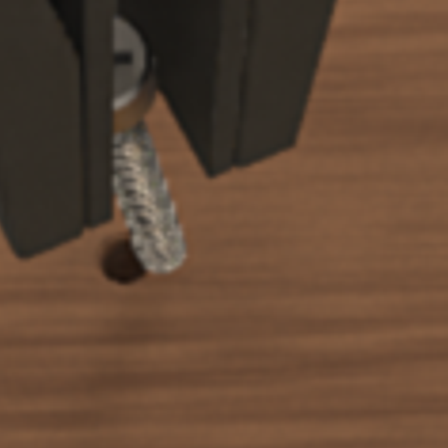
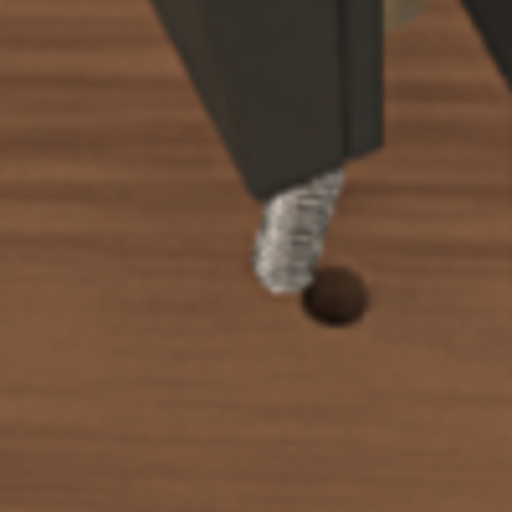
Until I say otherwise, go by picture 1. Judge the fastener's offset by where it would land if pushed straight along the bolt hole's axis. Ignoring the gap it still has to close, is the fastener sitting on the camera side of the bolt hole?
Yes

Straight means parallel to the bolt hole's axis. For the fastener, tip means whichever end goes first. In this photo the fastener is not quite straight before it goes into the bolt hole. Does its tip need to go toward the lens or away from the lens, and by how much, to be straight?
Toward the lens, 3°

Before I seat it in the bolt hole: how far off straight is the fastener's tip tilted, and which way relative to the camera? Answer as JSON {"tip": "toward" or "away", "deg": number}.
{"tip": "away", "deg": 3}

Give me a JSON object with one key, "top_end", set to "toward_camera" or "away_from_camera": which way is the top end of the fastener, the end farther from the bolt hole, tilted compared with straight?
{"top_end": "toward_camera"}

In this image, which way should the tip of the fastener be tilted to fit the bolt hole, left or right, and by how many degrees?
Left, 6 degrees

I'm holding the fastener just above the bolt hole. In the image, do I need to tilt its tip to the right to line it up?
No

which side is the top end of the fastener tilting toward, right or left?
left

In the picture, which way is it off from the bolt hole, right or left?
right

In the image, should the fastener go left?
Yes

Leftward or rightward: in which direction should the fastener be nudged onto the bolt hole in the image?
Leftward
